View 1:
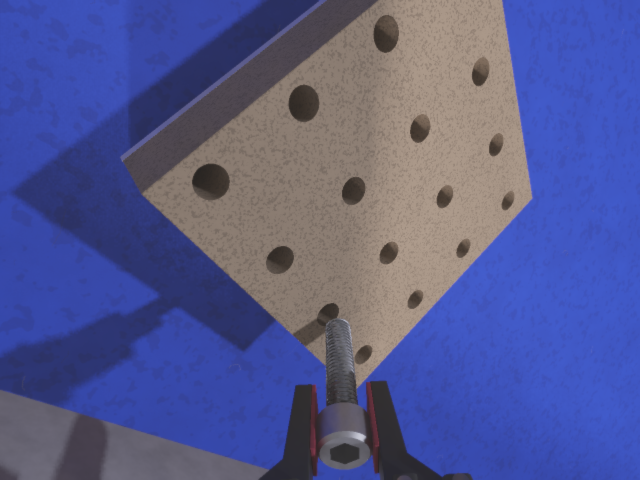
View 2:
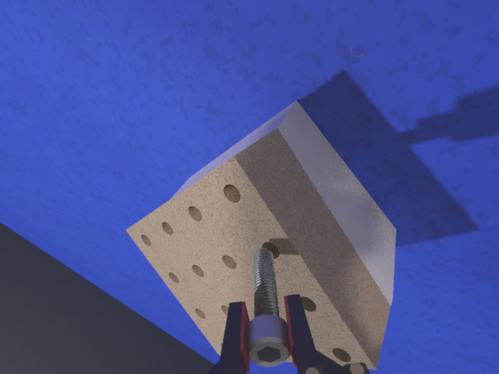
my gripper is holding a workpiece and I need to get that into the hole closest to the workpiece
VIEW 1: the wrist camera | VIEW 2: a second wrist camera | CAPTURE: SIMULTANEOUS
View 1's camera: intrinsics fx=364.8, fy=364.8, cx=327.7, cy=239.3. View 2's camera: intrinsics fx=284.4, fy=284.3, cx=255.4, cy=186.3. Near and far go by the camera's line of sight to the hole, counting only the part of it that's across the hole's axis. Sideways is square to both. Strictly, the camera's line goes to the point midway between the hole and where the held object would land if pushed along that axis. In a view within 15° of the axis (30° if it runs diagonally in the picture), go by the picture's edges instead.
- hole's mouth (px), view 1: (328, 314)
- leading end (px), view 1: (337, 327)
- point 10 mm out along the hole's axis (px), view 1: (339, 325)
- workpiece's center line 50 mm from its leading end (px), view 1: (343, 421)
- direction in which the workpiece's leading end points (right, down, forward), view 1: [-0.01, -0.44, 0.90]
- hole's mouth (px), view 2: (270, 250)
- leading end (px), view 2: (263, 255)
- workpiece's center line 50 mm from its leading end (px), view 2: (267, 329)
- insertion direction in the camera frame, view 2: [0.51, -0.44, 0.74]
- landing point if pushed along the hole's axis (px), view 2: (270, 247)
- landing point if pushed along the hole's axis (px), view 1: (328, 318)
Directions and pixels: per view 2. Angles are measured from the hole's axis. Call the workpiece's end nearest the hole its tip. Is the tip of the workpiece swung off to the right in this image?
No.
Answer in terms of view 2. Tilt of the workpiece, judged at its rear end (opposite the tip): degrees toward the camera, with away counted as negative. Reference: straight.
20°
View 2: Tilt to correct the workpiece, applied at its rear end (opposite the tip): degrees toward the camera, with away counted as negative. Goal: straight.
-20°
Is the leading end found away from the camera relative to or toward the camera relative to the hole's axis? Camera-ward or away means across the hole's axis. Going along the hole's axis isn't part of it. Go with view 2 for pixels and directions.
toward
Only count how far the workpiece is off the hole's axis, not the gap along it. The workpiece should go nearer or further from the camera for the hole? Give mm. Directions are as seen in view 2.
Further, 1.8 mm.
